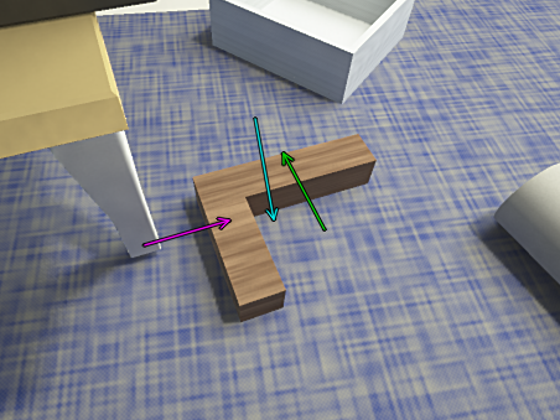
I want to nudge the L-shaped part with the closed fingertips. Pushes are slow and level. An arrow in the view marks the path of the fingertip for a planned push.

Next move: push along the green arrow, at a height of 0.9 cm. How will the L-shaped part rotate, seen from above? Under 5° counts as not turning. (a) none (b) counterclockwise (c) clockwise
b
